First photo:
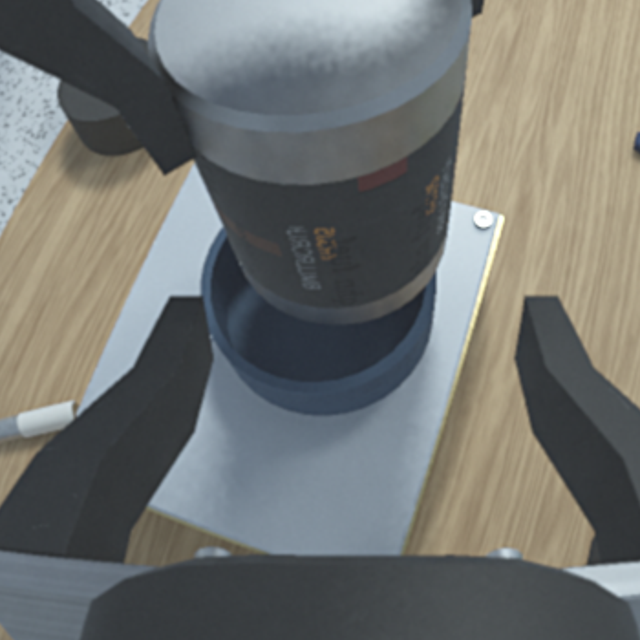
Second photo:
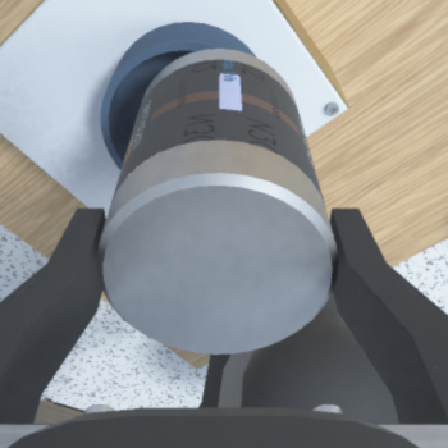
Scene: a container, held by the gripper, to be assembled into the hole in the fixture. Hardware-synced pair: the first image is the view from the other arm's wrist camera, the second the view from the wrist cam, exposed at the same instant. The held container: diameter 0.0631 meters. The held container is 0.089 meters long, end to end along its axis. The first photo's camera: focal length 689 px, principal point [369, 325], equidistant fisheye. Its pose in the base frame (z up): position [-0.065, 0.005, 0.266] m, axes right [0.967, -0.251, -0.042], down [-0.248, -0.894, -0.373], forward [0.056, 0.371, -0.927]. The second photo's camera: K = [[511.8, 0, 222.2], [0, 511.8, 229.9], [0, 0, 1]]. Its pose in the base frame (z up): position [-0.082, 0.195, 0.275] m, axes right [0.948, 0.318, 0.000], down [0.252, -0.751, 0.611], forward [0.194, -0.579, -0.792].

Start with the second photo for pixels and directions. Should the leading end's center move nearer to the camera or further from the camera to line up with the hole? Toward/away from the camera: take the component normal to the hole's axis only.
Further
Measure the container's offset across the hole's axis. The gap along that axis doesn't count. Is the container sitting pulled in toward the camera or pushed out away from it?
Pulled in toward the camera, 7 mm.
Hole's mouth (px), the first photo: [316, 277]
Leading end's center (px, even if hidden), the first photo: [341, 228]
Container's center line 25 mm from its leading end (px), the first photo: [333, 181]
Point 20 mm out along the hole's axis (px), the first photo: [308, 245]
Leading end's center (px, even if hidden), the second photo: [219, 126]
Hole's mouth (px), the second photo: [188, 130]
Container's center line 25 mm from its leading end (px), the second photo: [218, 158]
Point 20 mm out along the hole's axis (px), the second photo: [185, 153]
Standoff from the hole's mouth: 8 mm
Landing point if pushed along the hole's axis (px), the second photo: [219, 117]
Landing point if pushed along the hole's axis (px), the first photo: [343, 242]
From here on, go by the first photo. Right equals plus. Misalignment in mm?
10 mm
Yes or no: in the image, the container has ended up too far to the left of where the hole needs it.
No
